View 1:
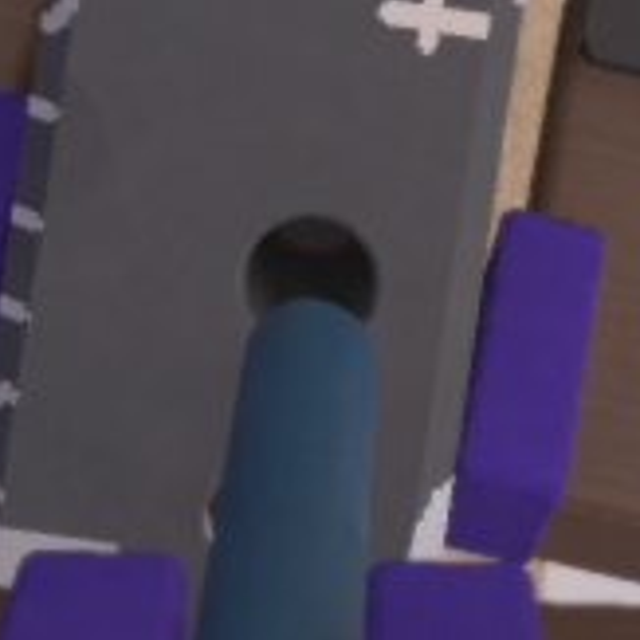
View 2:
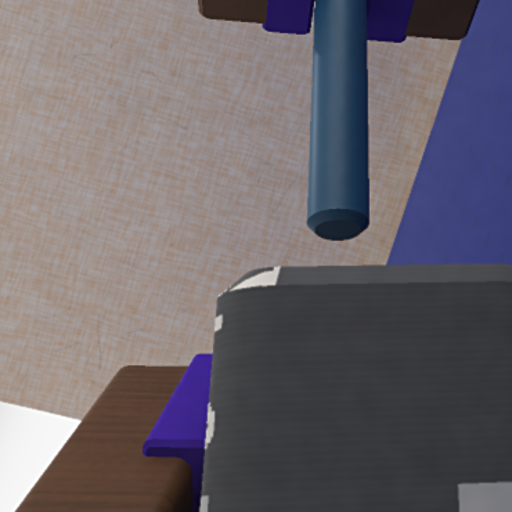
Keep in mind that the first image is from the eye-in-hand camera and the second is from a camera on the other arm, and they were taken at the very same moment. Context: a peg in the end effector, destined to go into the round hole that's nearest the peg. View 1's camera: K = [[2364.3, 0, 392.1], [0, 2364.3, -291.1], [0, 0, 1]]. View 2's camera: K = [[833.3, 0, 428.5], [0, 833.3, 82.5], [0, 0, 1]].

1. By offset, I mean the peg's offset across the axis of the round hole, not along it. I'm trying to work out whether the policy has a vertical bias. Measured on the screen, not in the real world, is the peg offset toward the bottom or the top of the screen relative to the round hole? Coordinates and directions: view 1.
Bottom
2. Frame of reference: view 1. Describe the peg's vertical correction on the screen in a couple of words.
Move it up
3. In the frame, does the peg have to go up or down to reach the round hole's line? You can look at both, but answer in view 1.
It has to go up in the frame.
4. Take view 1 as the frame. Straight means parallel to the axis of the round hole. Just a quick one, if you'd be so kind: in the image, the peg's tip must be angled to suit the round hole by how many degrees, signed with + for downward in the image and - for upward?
+8°
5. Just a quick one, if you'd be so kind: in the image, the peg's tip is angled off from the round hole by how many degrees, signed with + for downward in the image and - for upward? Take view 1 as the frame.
-8°
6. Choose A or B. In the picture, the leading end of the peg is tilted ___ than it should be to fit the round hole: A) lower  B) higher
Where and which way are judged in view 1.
B
